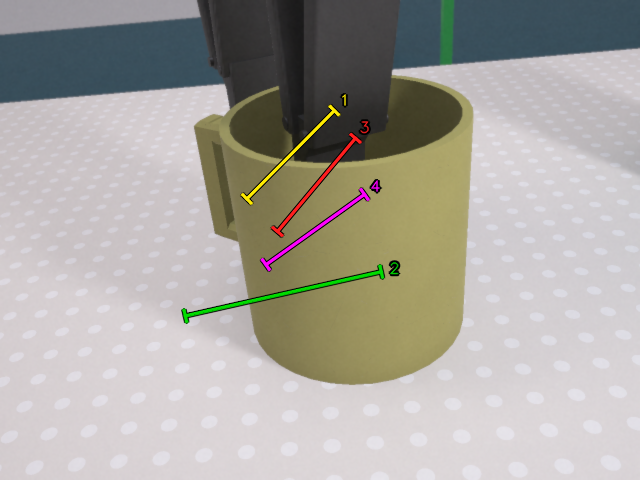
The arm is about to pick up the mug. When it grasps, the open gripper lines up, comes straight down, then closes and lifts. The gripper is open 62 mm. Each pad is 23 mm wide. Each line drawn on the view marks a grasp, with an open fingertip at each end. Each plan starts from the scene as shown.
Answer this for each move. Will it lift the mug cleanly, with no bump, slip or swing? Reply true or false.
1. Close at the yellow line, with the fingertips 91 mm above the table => false
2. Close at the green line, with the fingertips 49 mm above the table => false
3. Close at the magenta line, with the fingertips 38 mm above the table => false
